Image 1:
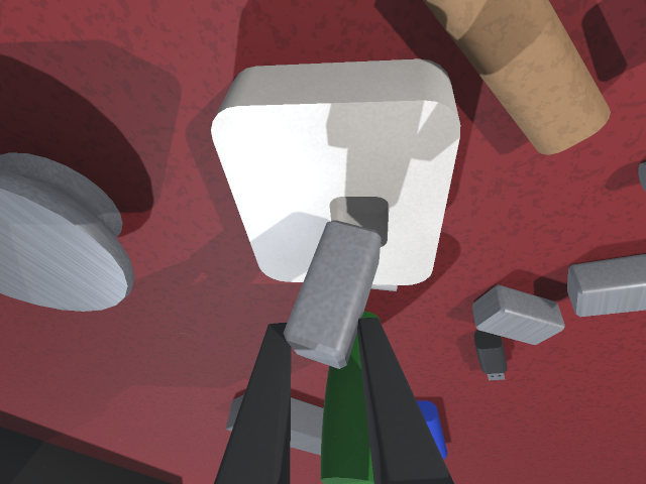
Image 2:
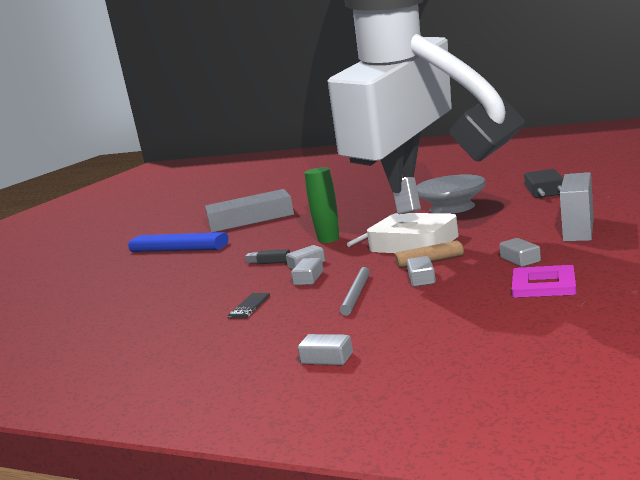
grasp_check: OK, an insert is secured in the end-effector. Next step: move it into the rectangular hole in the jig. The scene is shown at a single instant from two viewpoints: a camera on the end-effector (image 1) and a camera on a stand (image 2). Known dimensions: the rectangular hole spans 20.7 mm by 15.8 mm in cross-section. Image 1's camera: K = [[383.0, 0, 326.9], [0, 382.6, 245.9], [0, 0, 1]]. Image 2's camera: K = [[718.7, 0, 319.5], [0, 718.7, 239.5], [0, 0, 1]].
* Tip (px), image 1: x=355, y=240
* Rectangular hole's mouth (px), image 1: x=359, y=224
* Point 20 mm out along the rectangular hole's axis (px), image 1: x=356, y=283
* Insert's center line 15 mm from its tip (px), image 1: x=336, y=295
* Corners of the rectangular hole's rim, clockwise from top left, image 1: x=328, y=196, x=389, y=196, x=387, y=248, x=334, y=247
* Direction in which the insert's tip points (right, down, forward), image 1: [0.33, -0.86, 0.39]
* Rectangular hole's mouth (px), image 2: x=404, y=224
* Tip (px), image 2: x=409, y=212
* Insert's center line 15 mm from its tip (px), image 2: x=406, y=195
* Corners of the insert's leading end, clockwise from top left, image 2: x=398, y=214, x=413, y=210, x=420, y=210, x=405, y=213
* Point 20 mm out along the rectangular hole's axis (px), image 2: x=401, y=202
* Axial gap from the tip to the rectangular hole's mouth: 11.5 mm
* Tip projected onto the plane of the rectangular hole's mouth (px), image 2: x=411, y=224
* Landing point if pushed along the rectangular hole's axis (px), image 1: x=357, y=208
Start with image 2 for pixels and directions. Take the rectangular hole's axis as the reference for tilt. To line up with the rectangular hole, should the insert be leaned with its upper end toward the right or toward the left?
Its upper end should be leaned toward the right.
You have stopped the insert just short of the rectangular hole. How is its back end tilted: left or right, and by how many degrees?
Left, 3°
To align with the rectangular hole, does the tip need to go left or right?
Left
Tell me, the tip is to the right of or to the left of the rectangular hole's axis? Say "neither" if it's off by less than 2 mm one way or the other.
Right
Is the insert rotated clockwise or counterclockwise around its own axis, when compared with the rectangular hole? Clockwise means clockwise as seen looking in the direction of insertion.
Clockwise
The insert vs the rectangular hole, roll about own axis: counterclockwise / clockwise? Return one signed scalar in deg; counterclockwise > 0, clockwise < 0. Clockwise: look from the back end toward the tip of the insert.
-3
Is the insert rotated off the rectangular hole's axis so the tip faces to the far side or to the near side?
Near side
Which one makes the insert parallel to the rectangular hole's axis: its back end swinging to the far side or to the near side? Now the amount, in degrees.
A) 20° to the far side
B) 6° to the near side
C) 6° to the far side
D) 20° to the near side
D
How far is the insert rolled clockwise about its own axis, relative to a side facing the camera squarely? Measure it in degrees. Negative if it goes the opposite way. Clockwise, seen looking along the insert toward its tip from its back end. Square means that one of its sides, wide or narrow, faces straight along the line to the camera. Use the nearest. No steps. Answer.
34
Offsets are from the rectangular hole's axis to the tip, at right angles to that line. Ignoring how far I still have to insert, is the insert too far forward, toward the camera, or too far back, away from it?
It's too far forward.
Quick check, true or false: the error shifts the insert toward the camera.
True
